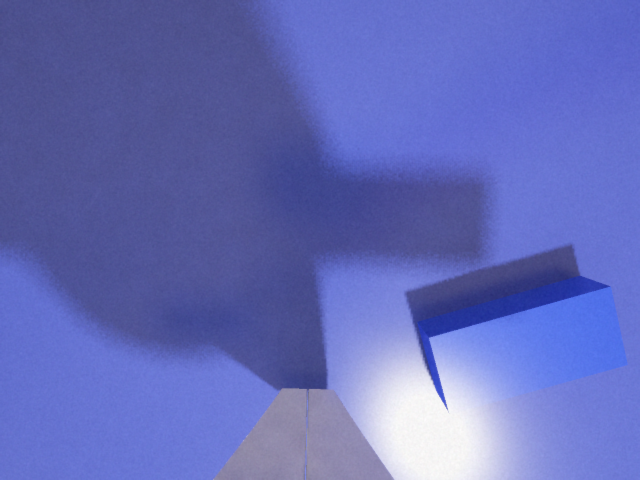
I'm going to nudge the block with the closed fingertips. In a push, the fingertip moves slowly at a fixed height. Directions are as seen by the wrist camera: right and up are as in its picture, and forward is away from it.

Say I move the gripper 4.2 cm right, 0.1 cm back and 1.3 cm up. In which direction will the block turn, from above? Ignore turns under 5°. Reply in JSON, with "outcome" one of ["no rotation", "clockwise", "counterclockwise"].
{"outcome": "no rotation"}

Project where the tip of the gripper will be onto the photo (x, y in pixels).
[471, 350]

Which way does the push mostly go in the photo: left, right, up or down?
right

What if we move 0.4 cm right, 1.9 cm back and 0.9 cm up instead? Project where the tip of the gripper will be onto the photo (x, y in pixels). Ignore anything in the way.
[322, 387]

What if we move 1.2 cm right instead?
[353, 397]
